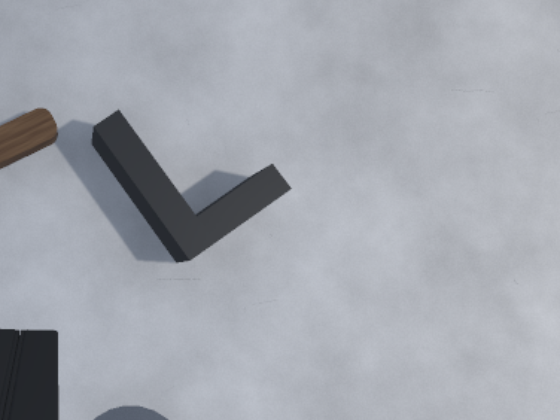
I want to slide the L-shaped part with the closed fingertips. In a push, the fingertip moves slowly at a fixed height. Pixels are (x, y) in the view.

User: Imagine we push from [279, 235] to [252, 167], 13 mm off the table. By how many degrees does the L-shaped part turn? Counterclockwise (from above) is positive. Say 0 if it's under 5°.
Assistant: 30
